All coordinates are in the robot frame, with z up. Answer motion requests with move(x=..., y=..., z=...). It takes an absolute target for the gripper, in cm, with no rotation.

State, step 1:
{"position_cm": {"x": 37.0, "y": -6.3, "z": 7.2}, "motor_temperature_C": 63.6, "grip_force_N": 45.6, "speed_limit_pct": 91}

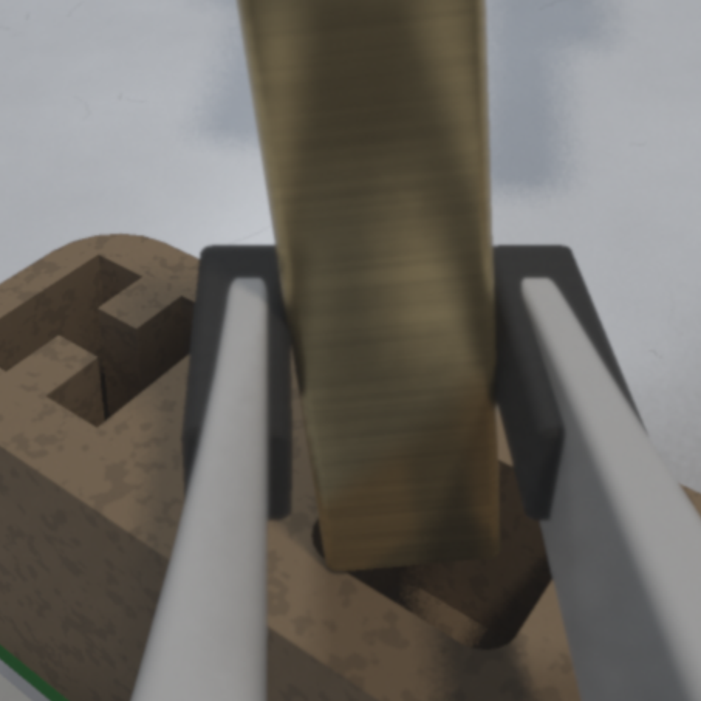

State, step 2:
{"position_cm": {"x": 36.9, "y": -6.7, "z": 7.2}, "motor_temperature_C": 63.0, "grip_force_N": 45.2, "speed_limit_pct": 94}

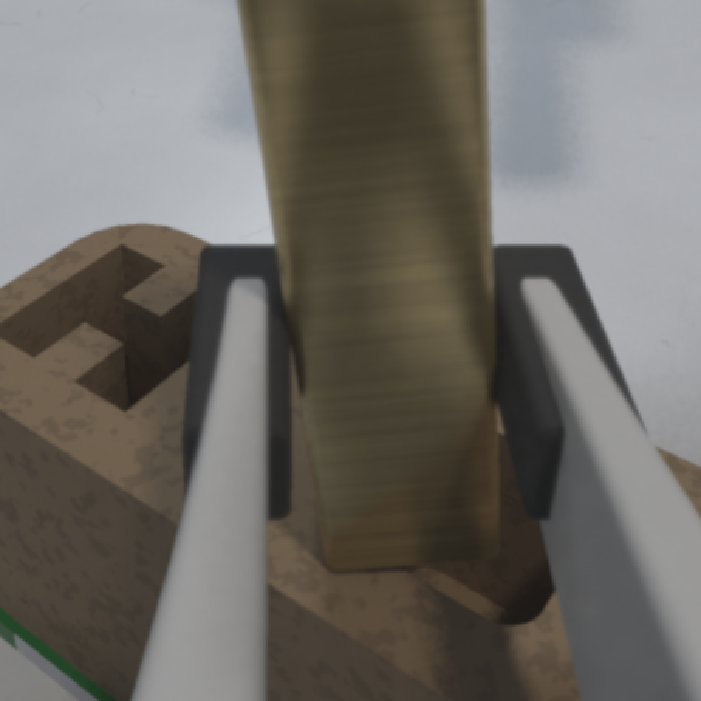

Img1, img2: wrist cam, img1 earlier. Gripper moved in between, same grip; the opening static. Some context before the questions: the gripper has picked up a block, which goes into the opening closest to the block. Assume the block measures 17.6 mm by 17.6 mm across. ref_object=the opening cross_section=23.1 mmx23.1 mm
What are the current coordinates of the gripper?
{"x": 36.9, "y": -6.7, "z": 7.2}
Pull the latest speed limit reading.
94%
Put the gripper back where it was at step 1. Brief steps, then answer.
Now at {"x": 36.9, "y": -6.7, "z": 7.2}
Move by {"x": 0.1, "y": 0.4, "z": 0.0}
x: 36.9 + 0.1 = 37.0
y: -6.7 + 0.4 = -6.3
z: 7.2 + 0.0 = 7.2
=> move(x=37.0, y=-6.3, z=7.2)
